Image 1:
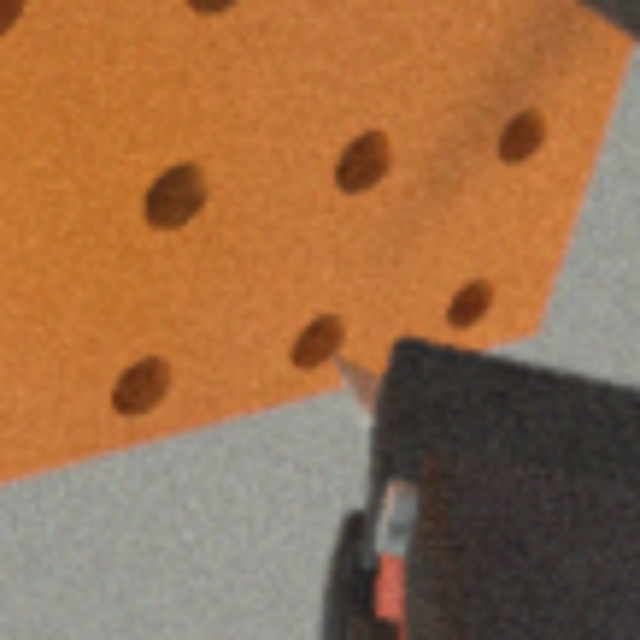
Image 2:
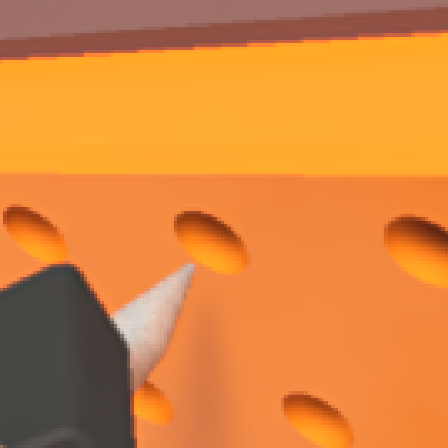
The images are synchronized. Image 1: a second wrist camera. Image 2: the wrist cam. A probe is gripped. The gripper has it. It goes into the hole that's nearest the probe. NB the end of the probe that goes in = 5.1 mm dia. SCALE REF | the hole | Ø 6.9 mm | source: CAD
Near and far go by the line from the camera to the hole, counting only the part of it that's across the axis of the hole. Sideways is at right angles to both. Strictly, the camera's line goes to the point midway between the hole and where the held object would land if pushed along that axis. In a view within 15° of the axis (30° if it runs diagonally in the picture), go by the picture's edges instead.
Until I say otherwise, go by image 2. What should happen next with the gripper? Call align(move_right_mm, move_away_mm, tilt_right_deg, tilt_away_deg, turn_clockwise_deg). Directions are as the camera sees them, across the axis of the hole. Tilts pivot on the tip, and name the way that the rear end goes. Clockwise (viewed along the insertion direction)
align(0.0, 0.0, 0, 0, 0)
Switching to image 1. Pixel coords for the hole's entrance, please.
(319,341)
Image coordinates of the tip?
(335,358)
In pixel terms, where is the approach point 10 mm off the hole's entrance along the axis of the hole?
(379,401)
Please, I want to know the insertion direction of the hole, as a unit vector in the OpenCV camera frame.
[-0.57, -0.61, 0.55]
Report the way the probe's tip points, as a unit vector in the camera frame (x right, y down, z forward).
[-0.57, -0.61, 0.55]
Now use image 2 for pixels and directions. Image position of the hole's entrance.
(211,242)
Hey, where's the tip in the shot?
(192,266)
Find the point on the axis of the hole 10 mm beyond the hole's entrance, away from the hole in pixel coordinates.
(141,331)
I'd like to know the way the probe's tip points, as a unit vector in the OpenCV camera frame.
[0.60, -0.72, 0.34]
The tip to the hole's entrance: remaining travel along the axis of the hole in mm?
2.8 mm
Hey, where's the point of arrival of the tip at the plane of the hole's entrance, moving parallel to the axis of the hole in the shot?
(211,242)
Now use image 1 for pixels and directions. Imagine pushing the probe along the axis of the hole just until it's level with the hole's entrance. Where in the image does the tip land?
(319,342)
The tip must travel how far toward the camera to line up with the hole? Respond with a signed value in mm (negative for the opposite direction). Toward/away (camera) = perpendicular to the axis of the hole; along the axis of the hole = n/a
0.0
